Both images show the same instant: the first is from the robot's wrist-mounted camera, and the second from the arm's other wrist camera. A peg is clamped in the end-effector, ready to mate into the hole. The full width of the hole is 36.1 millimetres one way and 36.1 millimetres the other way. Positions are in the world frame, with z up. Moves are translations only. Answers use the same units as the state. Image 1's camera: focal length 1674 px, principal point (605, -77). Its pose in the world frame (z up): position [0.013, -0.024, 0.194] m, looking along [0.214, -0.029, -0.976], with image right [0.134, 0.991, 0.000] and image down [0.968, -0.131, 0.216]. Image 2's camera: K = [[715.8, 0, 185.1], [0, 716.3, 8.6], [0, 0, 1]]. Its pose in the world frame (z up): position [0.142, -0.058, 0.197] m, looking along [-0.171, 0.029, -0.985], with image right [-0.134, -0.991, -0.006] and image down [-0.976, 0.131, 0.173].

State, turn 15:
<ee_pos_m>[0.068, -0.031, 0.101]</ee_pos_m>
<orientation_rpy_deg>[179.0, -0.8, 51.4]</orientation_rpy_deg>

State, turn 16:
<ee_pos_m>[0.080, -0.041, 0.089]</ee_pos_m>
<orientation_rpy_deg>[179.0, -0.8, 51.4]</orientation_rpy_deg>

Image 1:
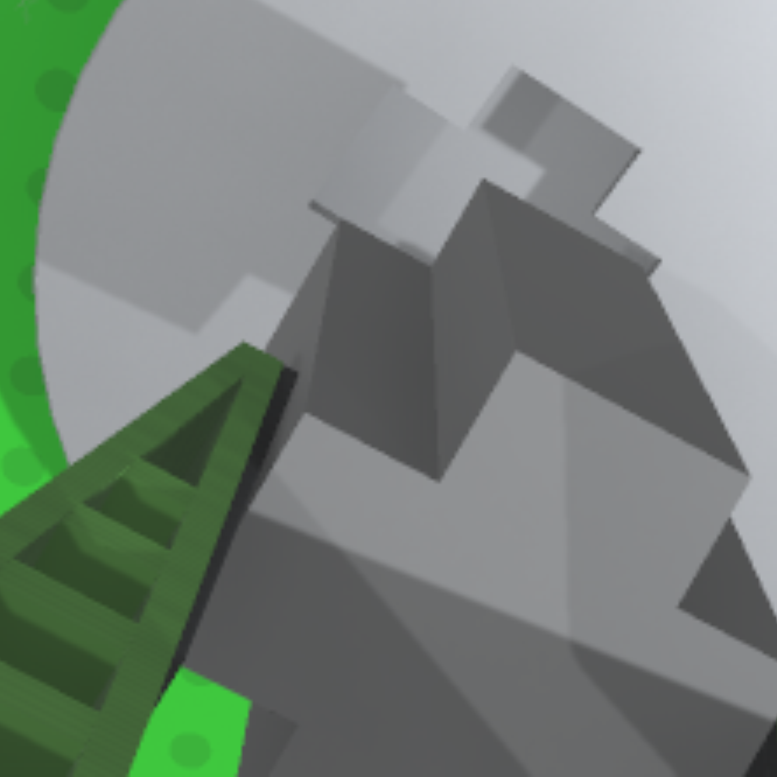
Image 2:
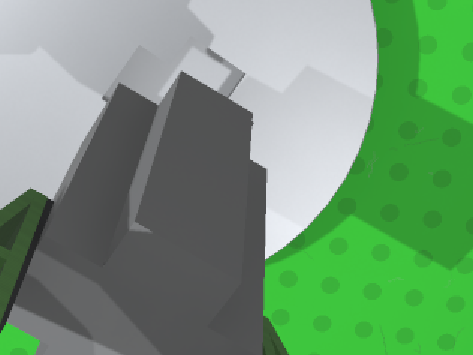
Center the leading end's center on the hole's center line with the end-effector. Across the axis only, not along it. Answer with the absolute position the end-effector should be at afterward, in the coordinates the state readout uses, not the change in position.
[0.079, -0.041, 0.089]
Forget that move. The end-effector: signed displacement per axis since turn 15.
[0.012, -0.010, -0.012]
